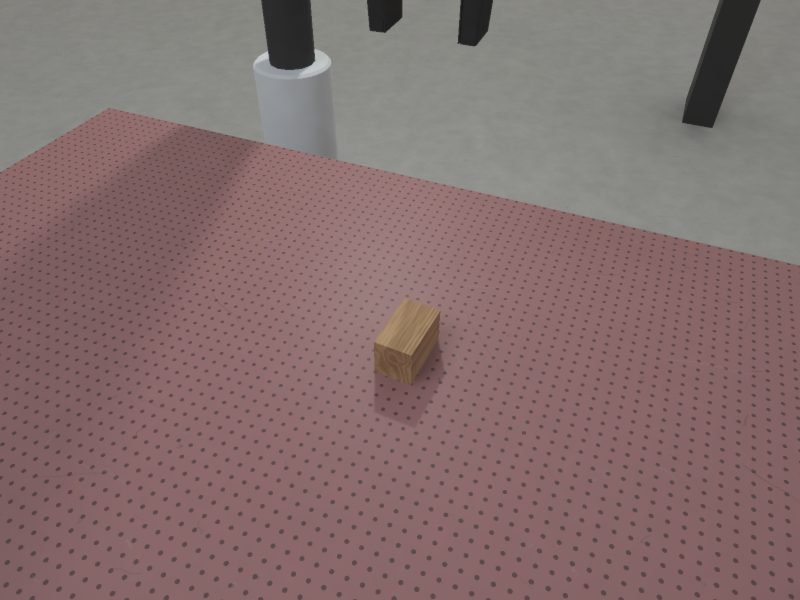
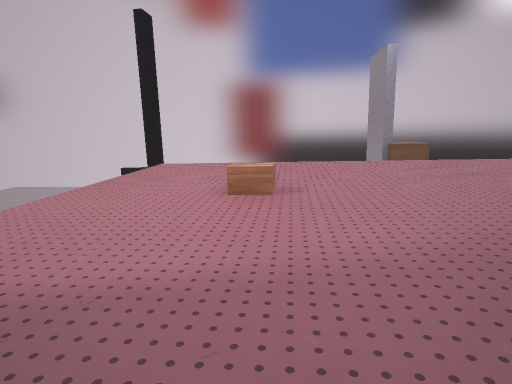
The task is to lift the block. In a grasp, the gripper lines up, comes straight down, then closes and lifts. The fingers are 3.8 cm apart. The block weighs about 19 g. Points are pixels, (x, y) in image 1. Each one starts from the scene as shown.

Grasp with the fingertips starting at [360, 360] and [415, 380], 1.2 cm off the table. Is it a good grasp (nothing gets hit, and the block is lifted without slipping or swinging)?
Yes

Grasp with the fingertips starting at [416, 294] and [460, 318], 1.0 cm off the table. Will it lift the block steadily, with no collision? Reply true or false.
false

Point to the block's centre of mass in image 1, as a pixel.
[407, 340]

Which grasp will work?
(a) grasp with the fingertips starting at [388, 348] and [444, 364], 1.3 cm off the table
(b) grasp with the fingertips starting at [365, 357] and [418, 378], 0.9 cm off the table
(b)

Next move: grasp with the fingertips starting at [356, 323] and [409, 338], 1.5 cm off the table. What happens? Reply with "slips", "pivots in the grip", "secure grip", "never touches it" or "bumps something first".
bumps something first

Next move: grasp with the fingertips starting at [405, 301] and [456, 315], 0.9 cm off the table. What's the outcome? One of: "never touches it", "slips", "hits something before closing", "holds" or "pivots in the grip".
never touches it
